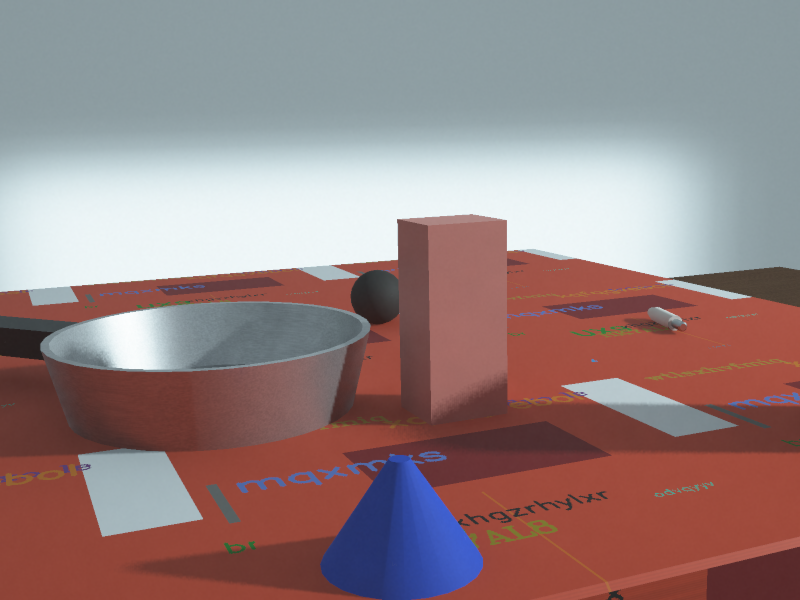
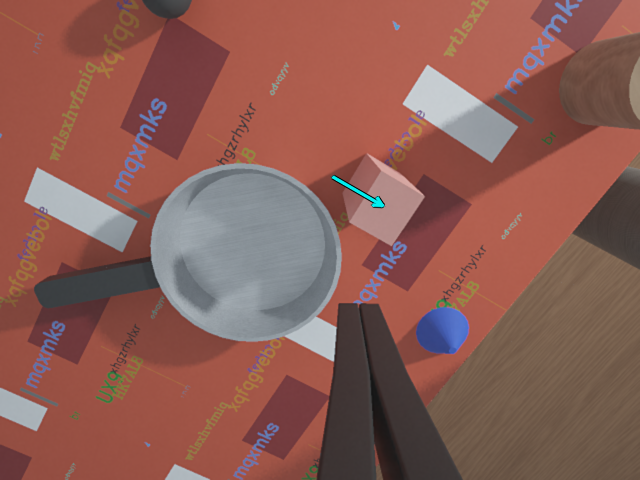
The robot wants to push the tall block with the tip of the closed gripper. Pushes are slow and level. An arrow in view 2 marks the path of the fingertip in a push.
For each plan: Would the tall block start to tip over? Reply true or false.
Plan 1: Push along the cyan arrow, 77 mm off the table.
true
